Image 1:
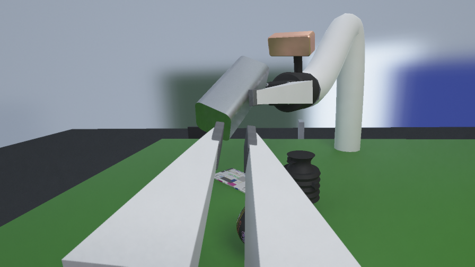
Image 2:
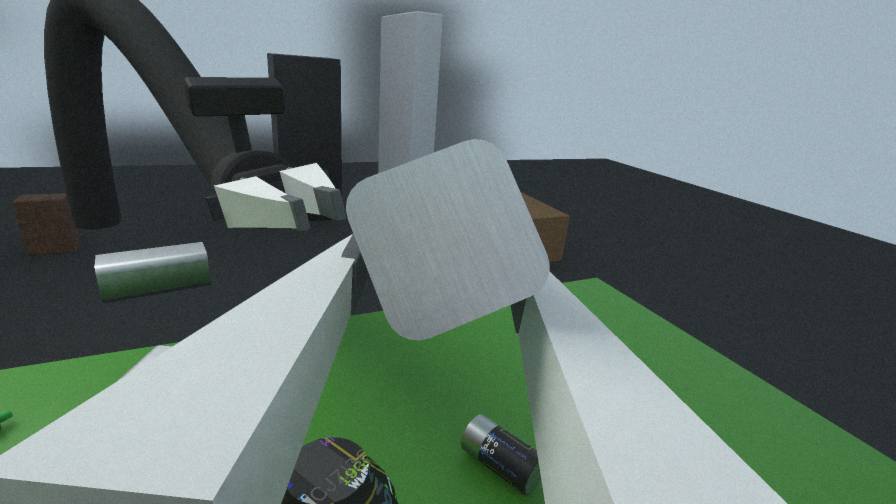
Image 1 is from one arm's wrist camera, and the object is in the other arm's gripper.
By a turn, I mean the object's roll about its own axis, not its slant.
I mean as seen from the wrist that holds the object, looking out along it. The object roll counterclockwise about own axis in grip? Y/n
yes

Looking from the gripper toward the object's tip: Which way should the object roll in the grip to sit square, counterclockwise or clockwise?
clockwise

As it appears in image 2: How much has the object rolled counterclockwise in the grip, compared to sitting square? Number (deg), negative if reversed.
29

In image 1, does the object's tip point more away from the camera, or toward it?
toward

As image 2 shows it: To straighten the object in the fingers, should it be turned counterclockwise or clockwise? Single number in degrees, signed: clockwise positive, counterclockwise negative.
29
